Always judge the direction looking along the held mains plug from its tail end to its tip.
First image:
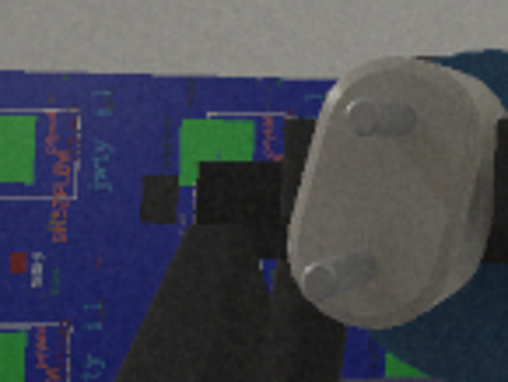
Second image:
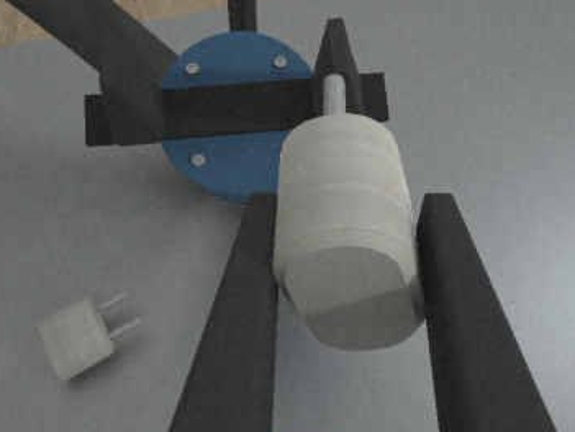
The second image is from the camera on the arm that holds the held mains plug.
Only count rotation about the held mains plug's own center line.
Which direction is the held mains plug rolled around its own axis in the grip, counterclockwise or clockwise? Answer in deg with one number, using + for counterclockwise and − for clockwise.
15

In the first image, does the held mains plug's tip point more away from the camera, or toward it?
toward

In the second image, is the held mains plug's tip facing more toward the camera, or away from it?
away

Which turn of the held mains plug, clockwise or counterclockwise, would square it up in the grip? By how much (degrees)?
clockwise, 15°
